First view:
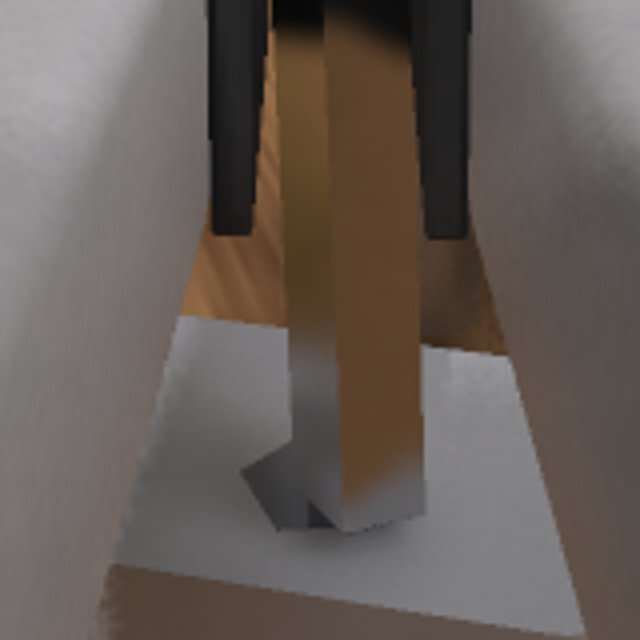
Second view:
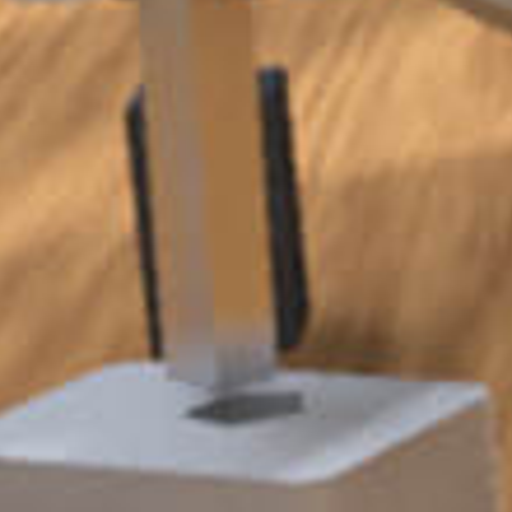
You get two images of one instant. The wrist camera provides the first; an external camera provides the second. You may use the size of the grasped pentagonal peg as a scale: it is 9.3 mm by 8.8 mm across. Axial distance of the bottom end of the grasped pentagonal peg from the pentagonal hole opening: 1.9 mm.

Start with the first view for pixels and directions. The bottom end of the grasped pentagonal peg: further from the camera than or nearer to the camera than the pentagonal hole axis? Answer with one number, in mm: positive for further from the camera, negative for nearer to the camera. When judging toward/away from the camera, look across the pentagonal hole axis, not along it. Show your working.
The first view: leading end at (366, 489), pentagonal hole at (317, 482)
The second view: leading end at (223, 374), pentagonal hole at (247, 408)
Let g be the gap along the axis, d the offset away from the first view's camera, and s the offset to the right in the first view
s ≈ 3.3 mm
In the first view it looks -0.4 mm out along the axis: 0.79 g + 0.61 d - 0.01 s = -0.4
In the second view it looks 3.0 mm out along the axis: 0.97 g - 0.23 d + 0.11 s = 3.0
Solving: g = 2.0 mm, d = -3.2 mm
=> -3.2

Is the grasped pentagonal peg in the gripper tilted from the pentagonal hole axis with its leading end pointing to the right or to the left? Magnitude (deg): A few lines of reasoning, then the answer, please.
Leading end at (366, 489)
30 mm back along its center line: (350, 83)
If it were straight, that would be at (367, 84)
The difference has a component of 16.7 px to the left
At about 15.46 px/mm, that's 16.7 / 15.46 = 1.1 mm
Its tail end leans asin(1.1 / 30) = 2° that way, so its leading end points to the right
=> Right, 2°

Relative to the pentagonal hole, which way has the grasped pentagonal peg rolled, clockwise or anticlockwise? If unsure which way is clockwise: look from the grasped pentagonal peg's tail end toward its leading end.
Anticlockwise
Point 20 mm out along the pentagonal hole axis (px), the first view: (317, 224)
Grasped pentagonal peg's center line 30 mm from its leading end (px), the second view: (197, 20)
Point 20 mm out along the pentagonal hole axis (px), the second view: (222, 171)
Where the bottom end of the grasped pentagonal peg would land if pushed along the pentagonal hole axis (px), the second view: (225, 397)
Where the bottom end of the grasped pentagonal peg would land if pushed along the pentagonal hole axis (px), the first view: (366, 514)
